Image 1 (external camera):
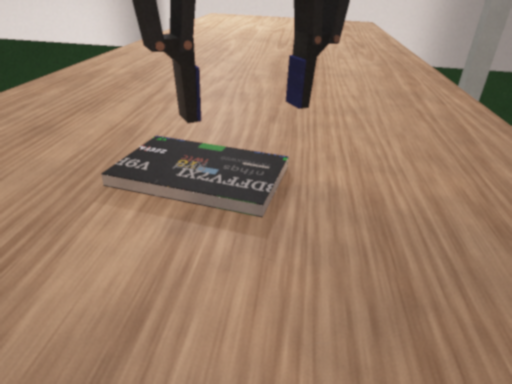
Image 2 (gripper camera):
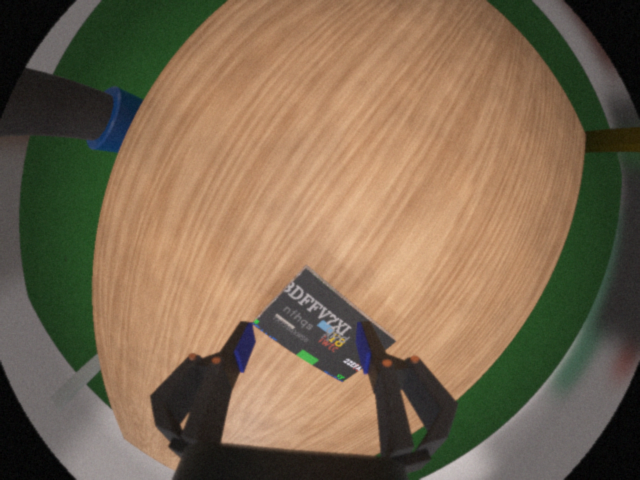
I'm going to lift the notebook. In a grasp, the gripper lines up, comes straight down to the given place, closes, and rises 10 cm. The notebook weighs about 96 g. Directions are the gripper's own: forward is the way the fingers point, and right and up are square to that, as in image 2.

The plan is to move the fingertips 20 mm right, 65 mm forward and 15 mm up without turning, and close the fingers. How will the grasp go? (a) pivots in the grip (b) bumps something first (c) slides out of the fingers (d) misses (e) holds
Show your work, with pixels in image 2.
Open fingertips: (291, 278) and (366, 277)
Their height above the table: 4 mm
Way in: a finger hits the notebook at (291, 290).
Answer: b

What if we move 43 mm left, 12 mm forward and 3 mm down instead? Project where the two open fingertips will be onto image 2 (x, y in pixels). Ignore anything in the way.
(209, 321) and (295, 327)

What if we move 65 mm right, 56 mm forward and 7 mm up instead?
(341, 289) and (412, 285)

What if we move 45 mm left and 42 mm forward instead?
(220, 301) and (295, 304)

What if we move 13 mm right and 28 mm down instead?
(277, 361) and (371, 359)
